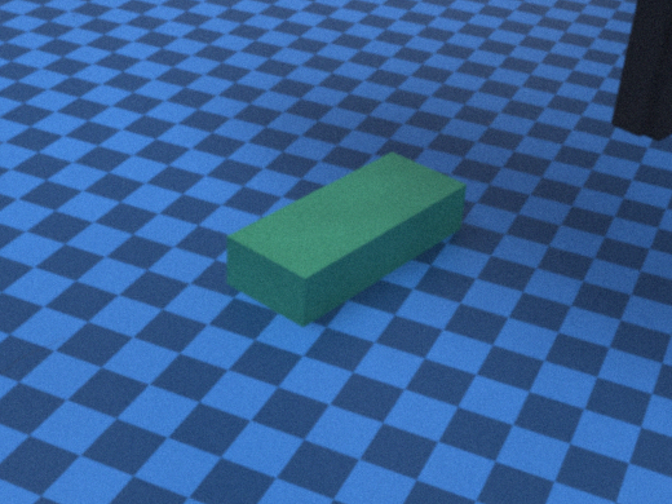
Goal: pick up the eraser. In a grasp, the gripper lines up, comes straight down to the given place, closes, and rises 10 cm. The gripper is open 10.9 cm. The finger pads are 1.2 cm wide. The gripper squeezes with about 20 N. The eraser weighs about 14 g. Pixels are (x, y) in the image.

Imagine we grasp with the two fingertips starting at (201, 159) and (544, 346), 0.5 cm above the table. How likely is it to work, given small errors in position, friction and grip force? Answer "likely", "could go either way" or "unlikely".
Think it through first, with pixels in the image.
Way in: clear.
The fingers overlap it by 0.8 cm from their tips.
Width at the pads: 2.3 cm
Once gripped, the pads press on it head-on.
Weight: about 14 g
Center of mass: (351, 232), 0.1 cm horizontally from the middle of where it's gripped
The pads can hold that.
Answer: likely
